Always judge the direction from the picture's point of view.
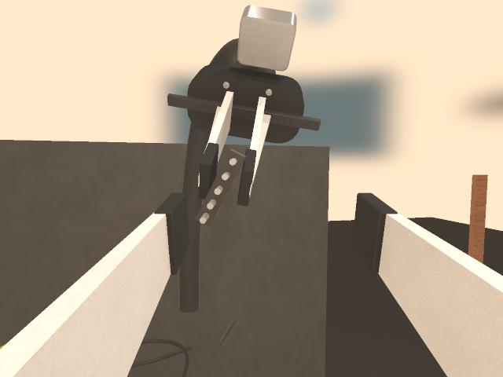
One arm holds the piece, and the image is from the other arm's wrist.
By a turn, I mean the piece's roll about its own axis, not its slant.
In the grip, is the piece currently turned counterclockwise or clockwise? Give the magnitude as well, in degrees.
clockwise, 18 deg

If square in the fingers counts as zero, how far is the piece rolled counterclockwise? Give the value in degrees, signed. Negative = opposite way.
-18
